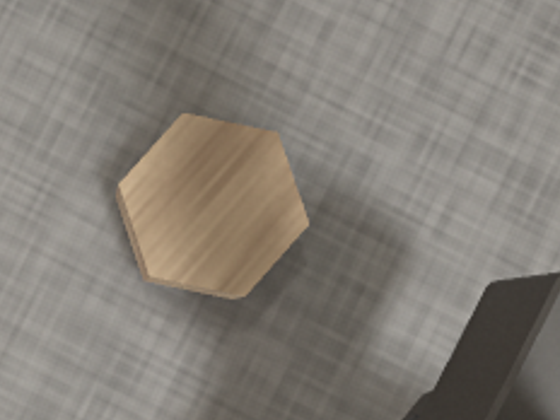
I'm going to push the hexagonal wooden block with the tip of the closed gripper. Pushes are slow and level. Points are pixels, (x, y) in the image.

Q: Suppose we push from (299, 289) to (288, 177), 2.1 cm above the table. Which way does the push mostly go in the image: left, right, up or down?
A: up

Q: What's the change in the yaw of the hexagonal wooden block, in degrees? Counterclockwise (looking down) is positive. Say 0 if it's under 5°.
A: 33
